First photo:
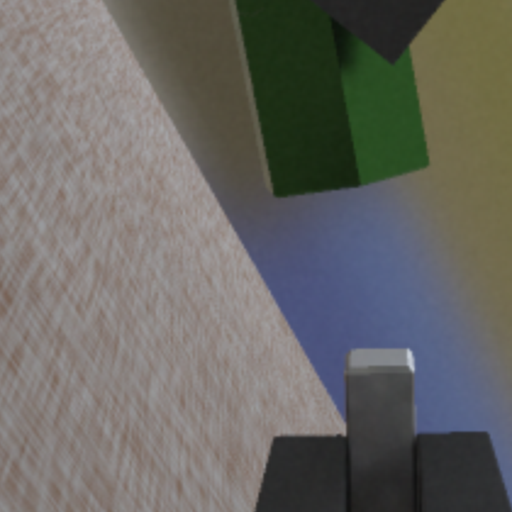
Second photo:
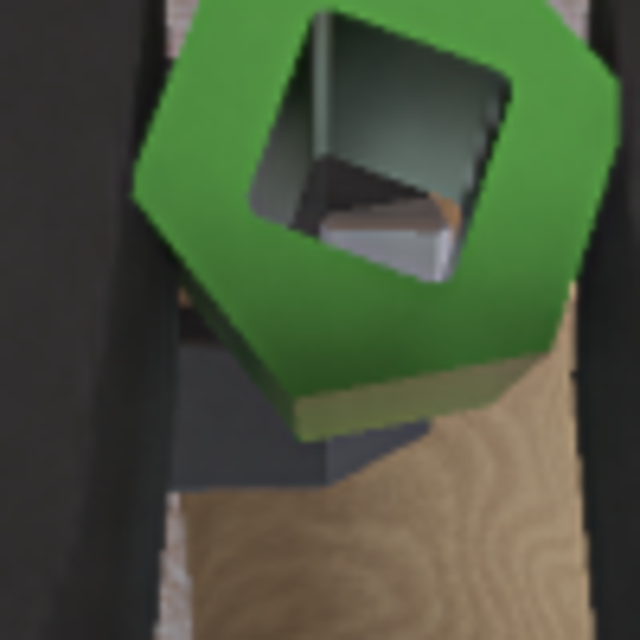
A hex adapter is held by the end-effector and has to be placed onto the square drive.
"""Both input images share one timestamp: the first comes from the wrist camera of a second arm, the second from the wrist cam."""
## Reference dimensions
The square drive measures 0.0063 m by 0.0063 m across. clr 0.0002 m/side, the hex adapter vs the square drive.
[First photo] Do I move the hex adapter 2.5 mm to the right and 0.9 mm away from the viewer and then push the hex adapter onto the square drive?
No. Swing the hex adapter's rear end 9 deg to the right, pivoting on its leading end. Turn it 19 deg anticlockwise, as seen from its rear end. Then make that move, and guide it straight on.

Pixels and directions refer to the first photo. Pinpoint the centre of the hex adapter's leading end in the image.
(346,179)

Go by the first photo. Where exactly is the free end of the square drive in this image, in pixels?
(378,357)

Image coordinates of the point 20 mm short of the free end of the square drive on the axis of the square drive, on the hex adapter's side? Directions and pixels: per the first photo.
(373,141)

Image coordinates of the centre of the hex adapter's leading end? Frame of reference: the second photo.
(364,254)

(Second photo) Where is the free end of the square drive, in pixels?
(384,289)

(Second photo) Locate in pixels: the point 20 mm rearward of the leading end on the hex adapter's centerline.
(373,197)

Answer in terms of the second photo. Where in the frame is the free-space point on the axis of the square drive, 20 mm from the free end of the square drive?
(386,324)

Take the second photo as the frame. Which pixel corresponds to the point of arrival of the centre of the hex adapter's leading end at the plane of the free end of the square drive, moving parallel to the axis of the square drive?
(366,233)

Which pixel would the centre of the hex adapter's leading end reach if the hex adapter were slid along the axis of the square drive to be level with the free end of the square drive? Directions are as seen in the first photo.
(351,360)
